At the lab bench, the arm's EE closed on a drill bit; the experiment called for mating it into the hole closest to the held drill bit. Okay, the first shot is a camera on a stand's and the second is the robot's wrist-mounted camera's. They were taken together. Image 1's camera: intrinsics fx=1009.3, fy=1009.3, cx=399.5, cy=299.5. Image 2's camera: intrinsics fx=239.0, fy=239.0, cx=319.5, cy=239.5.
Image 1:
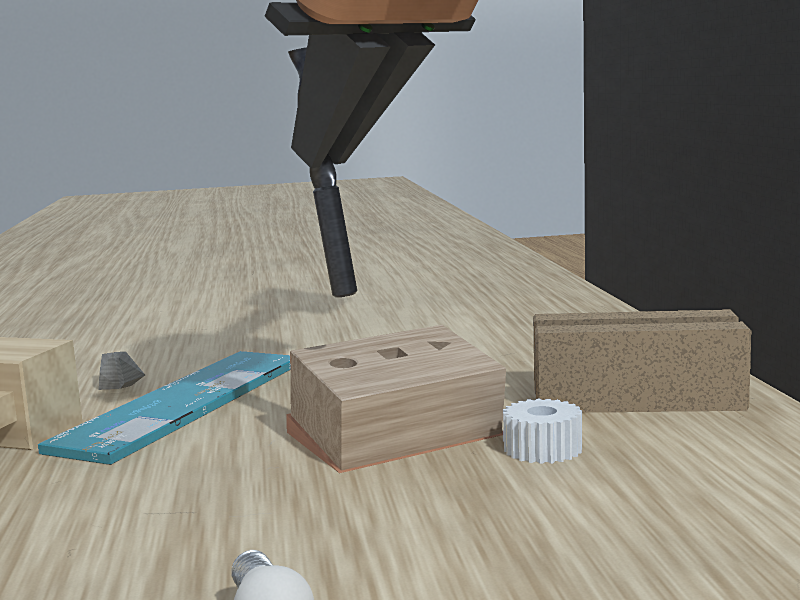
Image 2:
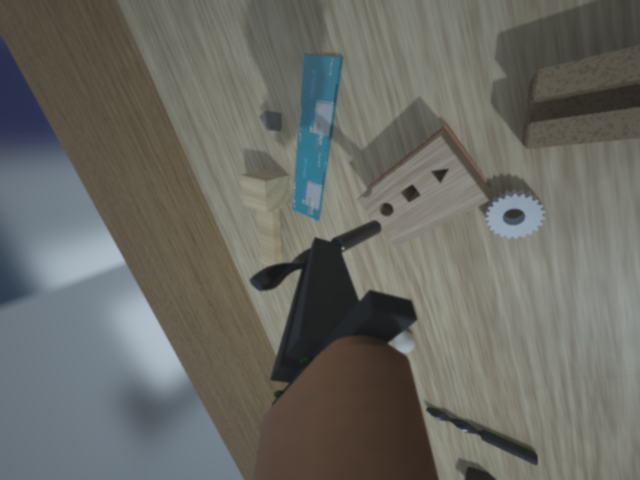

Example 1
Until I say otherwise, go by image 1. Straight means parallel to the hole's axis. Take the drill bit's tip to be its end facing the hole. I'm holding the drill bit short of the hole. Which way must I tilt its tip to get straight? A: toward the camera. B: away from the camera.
B

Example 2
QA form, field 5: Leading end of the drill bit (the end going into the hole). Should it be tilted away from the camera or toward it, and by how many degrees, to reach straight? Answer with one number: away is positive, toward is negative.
13°

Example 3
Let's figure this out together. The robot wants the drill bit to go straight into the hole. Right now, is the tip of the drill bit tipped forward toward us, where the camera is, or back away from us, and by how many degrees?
Forward toward us, 13 degrees.

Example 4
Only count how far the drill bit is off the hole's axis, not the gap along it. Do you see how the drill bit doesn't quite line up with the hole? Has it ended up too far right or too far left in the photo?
It's ended up too far right.

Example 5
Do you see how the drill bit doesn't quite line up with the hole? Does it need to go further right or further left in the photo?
It needs to go further left.

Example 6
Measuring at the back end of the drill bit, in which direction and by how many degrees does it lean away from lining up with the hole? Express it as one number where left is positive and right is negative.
+11°
